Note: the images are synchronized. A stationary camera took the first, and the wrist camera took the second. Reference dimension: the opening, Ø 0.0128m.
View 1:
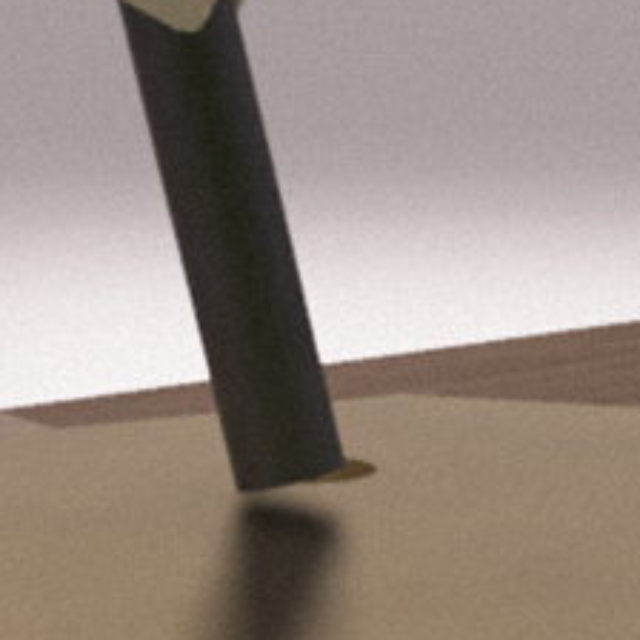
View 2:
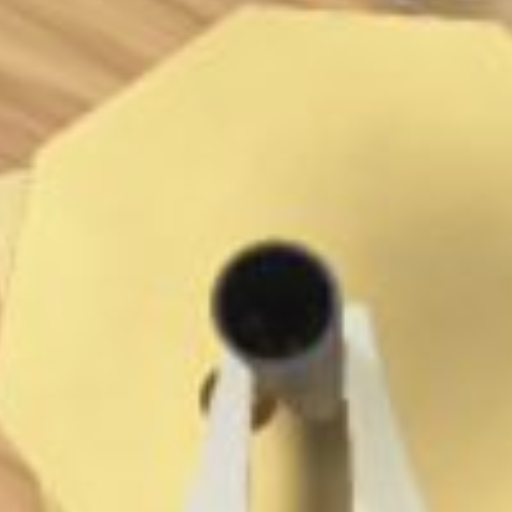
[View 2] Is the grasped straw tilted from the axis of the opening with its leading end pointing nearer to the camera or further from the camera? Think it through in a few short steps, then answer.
If it were straight, the grasped straw would be seen about 18° from end-on
It's seen about 5° from end-on
Its back end leans 18 - 5 = 13° nearer to the camera, so its leading end points further from the camera
So: Further
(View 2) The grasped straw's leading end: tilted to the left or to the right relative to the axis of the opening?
Right
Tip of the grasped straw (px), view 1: [291, 476]
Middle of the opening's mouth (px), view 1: [313, 469]
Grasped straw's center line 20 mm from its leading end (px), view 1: [242, 275]
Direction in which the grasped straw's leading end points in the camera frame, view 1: [0.23, 0.97, 0.05]
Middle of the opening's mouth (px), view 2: [239, 397]
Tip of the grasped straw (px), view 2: [313, 387]
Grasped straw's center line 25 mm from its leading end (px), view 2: [307, 373]
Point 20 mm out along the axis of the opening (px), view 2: [226, 356]
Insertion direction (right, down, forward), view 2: [0.04, 0.33, 0.94]
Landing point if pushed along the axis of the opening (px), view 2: [313, 391]
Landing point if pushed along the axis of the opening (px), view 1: [291, 496]
